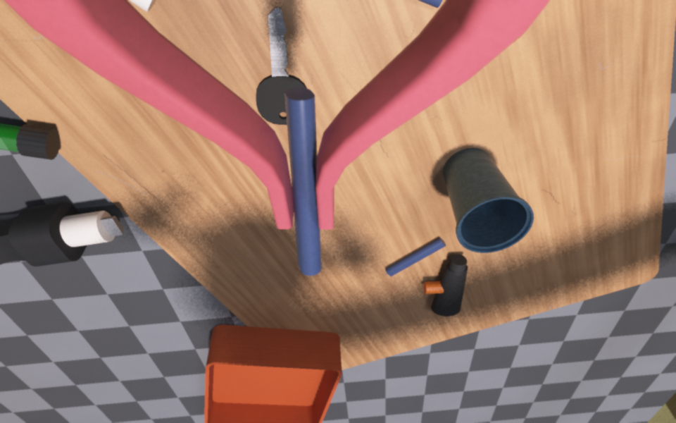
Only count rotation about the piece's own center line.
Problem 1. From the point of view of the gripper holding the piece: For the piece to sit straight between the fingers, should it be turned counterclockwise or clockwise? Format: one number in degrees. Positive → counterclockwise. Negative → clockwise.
-19
